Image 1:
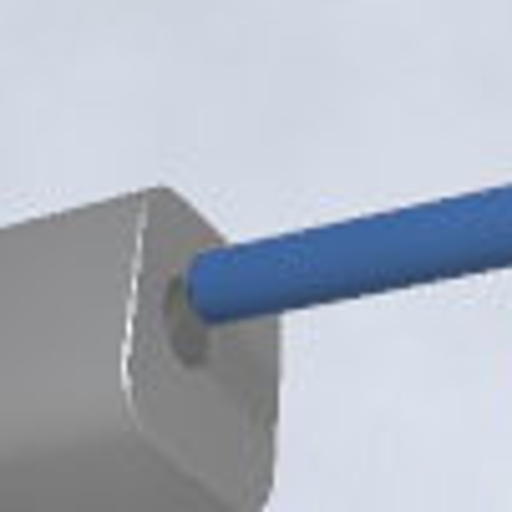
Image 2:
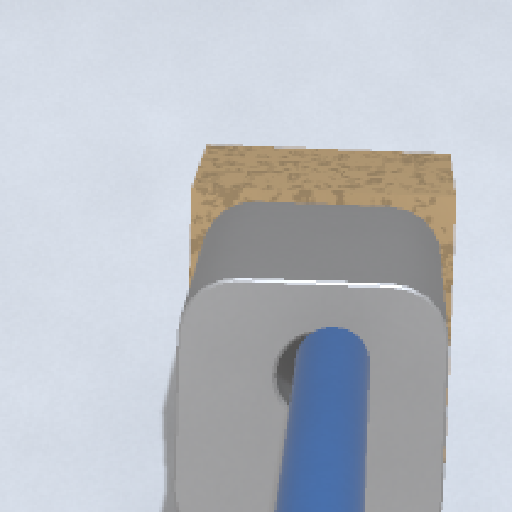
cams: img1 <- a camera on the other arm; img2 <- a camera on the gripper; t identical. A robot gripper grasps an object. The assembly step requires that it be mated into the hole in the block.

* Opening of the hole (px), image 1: [189, 322]
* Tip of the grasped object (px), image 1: [202, 290]
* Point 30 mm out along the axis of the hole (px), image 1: [435, 266]
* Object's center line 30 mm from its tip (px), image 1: [456, 237]
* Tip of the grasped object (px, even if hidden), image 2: [333, 360]
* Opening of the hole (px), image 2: [320, 377]
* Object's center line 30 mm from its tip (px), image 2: [322, 480]
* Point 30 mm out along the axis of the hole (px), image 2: [311, 491]
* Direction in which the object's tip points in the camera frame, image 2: [0.02, -0.11, 0.99]
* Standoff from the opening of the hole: 3.6 mm
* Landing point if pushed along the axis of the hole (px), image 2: [333, 349]
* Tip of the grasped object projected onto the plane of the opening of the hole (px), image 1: [174, 297]
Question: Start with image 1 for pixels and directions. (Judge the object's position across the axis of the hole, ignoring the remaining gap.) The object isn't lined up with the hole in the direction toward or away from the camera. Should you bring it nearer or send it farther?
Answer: Farther
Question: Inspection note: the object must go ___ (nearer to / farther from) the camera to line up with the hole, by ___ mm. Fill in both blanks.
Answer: Farther from, 2.0 mm
